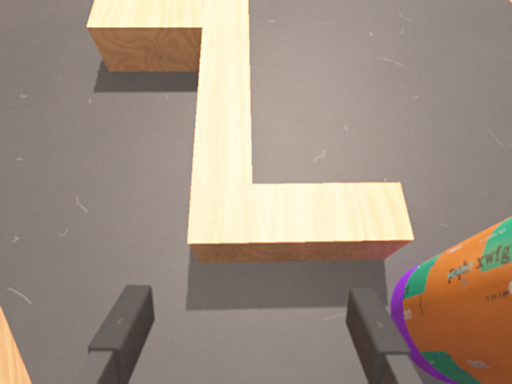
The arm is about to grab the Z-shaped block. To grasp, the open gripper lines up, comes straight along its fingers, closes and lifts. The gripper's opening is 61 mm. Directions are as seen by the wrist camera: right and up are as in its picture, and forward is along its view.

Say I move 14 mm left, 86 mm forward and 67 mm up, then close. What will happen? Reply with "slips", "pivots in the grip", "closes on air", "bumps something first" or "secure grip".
secure grip

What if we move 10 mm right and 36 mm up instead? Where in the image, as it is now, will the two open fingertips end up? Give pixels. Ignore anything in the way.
(187, 189) and (379, 193)
